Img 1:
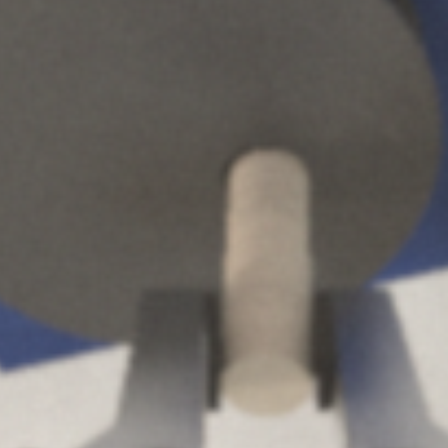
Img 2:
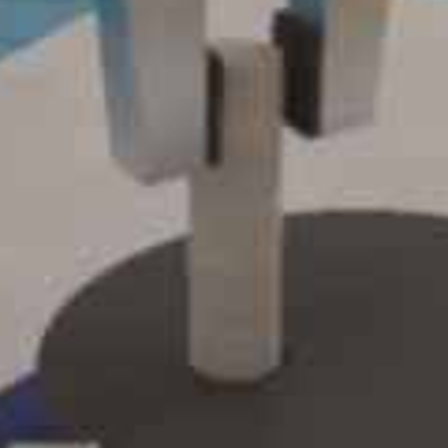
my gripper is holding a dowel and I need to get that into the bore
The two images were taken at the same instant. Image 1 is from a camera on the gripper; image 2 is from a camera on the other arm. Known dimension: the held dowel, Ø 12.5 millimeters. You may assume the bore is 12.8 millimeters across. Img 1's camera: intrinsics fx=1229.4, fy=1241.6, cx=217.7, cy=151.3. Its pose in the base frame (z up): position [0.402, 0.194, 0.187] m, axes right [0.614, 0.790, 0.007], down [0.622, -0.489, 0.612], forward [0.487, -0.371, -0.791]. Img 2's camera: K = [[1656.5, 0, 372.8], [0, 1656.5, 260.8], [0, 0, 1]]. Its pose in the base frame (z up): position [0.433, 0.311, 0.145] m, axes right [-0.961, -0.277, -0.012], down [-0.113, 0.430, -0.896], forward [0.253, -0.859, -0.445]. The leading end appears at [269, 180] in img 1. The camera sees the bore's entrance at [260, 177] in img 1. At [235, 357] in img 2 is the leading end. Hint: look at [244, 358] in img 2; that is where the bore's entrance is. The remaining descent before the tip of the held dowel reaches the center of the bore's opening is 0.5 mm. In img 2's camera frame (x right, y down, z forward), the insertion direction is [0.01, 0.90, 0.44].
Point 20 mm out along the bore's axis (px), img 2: [237, 229]
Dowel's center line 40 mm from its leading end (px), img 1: [266, 362]
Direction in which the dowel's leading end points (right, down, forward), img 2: [-0.03, 0.91, 0.42]
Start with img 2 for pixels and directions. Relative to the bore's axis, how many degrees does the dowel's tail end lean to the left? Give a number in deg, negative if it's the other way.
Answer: -2
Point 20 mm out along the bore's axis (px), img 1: [265, 260]
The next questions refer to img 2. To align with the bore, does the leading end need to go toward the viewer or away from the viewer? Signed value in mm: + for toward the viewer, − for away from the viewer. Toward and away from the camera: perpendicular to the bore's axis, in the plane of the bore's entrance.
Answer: -1
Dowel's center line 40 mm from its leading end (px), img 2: [233, 86]
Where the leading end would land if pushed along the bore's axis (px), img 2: [235, 360]
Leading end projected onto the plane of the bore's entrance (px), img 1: [268, 178]
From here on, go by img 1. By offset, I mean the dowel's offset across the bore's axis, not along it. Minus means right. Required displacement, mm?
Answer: 1 mm
